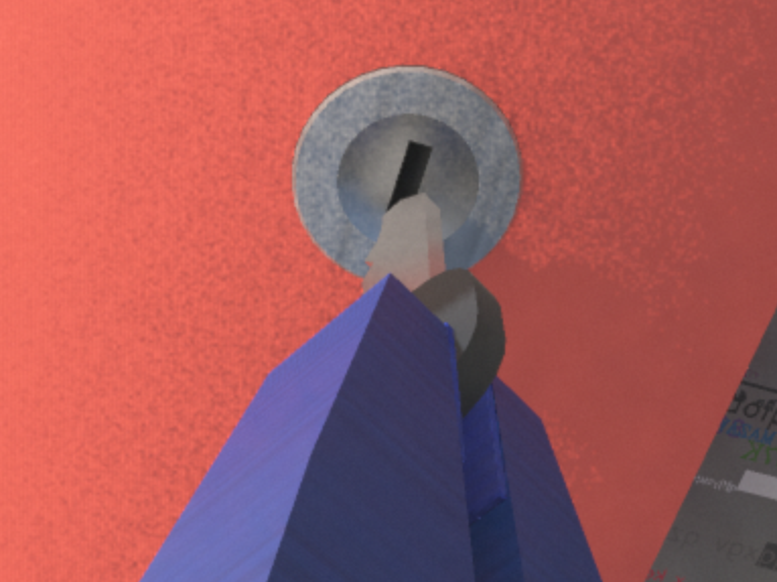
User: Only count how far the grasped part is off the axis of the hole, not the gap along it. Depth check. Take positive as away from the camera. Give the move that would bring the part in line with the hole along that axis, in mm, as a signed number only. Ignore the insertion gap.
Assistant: -2.7
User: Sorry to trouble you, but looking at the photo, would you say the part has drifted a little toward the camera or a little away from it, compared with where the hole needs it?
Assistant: away
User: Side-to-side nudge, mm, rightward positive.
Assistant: 1.2 mm
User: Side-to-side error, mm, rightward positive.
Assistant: -1.2 mm
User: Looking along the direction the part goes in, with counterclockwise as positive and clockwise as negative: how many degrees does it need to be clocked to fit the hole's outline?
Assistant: 30.1°
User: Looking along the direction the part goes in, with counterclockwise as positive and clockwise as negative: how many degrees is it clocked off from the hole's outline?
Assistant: -30.1°
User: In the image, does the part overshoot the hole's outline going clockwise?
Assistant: Yes.
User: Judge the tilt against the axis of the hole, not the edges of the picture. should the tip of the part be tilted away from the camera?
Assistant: yes
